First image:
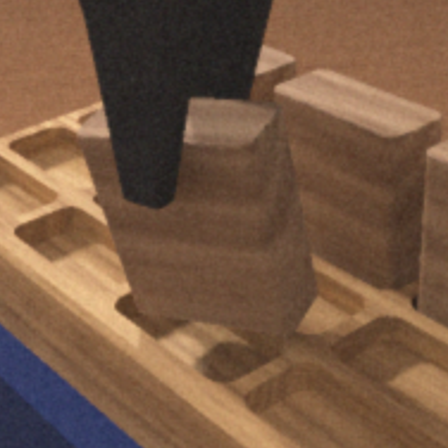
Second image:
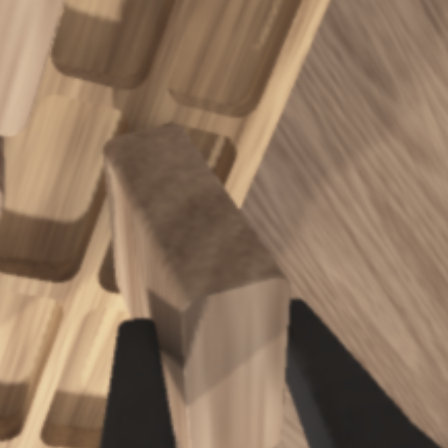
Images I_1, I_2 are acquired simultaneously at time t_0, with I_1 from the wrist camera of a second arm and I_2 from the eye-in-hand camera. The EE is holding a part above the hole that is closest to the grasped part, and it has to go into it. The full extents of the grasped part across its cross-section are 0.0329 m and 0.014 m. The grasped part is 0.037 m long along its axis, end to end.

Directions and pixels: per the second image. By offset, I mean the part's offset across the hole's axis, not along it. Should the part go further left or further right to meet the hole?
right

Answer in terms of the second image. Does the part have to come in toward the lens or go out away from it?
out

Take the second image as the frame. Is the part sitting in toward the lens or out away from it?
in

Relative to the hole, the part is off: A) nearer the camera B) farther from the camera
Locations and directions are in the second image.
A

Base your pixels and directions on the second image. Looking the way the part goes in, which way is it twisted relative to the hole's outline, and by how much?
Counterclockwise, 24°

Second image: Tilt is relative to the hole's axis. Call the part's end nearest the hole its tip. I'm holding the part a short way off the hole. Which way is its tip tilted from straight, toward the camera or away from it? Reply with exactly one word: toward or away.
toward

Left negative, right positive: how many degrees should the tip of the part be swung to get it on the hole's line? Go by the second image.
5°

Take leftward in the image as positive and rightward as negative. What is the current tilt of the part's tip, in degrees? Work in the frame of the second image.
5°
